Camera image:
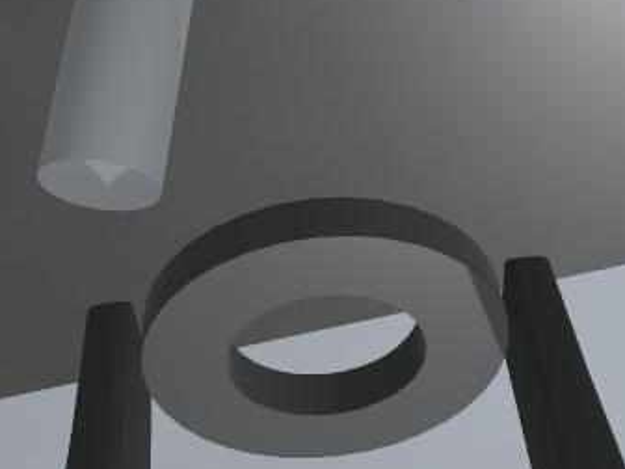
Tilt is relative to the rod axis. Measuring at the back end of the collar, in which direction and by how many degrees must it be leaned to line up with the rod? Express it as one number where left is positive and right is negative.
+6.9°

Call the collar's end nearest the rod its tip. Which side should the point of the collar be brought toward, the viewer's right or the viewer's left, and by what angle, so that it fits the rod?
The viewer's right, 6.9°

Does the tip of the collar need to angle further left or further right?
Further right

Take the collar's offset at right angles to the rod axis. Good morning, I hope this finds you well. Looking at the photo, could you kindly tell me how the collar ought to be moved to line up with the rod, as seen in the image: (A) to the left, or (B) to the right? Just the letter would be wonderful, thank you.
A

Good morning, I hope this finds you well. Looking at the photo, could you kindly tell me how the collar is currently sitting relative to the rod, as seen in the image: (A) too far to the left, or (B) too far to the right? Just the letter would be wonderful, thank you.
B

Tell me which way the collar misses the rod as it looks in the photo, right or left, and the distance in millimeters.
Right, 19.1 millimeters

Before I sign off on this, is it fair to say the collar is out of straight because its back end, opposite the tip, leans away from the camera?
No

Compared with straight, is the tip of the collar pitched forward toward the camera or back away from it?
The tip is pitched back away from the camera.

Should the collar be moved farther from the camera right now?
No
